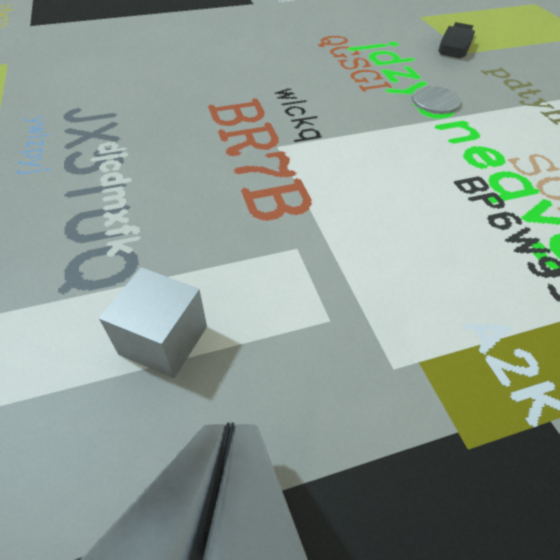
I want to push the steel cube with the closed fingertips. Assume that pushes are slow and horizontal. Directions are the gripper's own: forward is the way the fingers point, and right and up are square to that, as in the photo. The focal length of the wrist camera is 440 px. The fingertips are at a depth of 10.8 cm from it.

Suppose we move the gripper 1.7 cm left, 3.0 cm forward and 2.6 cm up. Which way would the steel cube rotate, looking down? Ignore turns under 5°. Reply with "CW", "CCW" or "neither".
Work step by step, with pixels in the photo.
The push goes from [230, 432] to [183, 300].
In the photo, it goes mostly up.
The center of mass is at [157, 322]. Projected to the push's height, it's at [155, 316].
The push's line passes right of the center of mass.
Pushing up, right of the center of mass, turns it counterclockwise.
Answer: CCW
